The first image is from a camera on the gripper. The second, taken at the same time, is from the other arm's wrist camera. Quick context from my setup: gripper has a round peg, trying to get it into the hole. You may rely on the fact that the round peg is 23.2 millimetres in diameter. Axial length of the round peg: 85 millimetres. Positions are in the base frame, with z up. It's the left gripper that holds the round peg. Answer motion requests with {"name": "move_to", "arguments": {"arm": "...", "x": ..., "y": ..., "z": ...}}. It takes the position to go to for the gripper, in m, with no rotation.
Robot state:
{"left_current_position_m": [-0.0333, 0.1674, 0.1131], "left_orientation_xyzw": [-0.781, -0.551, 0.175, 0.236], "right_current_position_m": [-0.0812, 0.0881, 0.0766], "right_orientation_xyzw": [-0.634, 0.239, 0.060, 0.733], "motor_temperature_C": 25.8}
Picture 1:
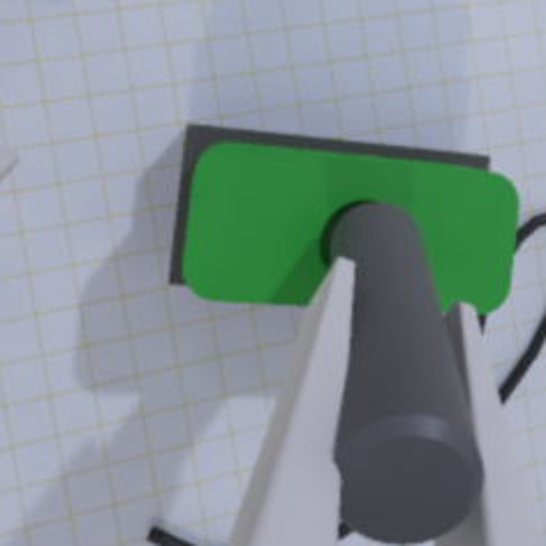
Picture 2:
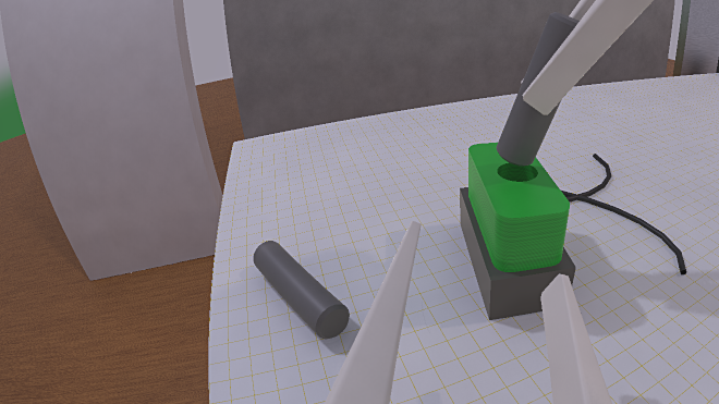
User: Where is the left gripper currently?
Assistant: [-0.0333, 0.1674, 0.1131]
